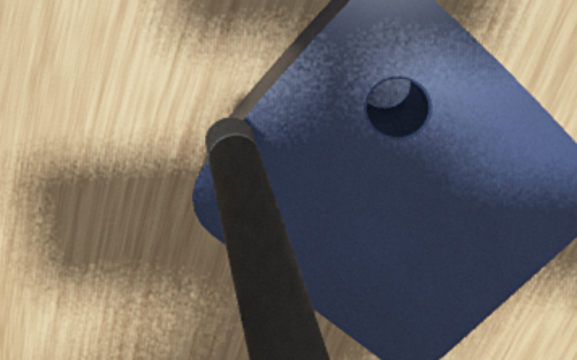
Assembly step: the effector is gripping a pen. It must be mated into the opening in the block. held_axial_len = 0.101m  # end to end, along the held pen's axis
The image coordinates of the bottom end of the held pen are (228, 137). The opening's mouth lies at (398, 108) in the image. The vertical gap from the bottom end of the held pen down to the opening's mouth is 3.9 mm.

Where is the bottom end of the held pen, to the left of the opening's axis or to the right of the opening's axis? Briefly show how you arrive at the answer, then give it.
Leading end at (228, 137), opening at (398, 108)
Gap along the axis ≈ 3.9 mm
Pushed straight in, it lands at (230, 132)
Its miss has a component of 168.4 px left
Scale that way ≈ 5.14 px/mm
Offset = 168.4 / 5.14 = 32.8 mm
=> Left
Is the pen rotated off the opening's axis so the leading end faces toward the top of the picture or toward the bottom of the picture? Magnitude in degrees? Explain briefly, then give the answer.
Leading end at (228, 137)
50 mm back along its center line: (267, 278)
If it were straight, that would be at (193, 235)
The difference has a component of 50.3 px toward the bottom of the picture
At about 6.74 px/mm, that's 50.3 / 6.74 = 7.5 mm
Its back end leans asin(7.5 / 50) = 9° that way, so its leading end points toward the top of the picture
=> Up, 9 degrees
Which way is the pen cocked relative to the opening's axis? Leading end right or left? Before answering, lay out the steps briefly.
Leading end at (228, 137)
50 mm back along its center line: (267, 278)
If it were straight, that would be at (193, 235)
The difference has a component of 69.6 px right
At about 7.43 px/mm, that's 69.6 / 7.43 = 9.4 mm
Its back end leans asin(9.4 / 50) = 11° that way, so its leading end points left
=> Left
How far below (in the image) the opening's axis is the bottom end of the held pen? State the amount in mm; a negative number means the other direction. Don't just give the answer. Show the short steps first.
Leading end at (228, 137), opening at (398, 108)
Gap along the axis ≈ 3.9 mm
Pushed straight in, it lands at (230, 132)
Its miss has a component of 22.4 px toward the bottom of the picture
Scale that way ≈ 4.83 px/mm
Offset = 22.4 / 4.83 = 4.6 mm
=> +4.6
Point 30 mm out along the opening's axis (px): (419, 149)
